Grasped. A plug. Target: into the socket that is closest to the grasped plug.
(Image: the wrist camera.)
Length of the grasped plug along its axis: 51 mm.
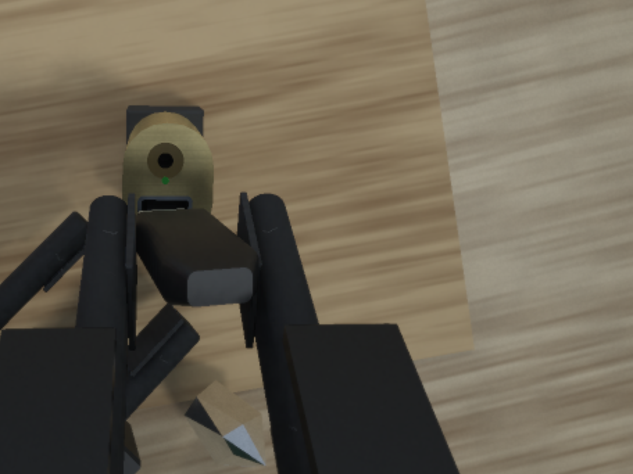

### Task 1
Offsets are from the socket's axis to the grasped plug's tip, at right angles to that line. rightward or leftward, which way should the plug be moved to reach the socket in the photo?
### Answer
rightward

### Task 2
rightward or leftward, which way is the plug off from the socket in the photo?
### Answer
leftward

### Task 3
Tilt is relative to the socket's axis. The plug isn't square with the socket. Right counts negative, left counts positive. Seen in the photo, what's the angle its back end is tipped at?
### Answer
-10.9°

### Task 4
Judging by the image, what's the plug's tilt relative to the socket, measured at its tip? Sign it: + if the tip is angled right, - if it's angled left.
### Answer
-10.9°

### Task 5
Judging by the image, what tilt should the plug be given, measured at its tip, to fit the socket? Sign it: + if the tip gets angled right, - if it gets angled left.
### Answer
10.9°
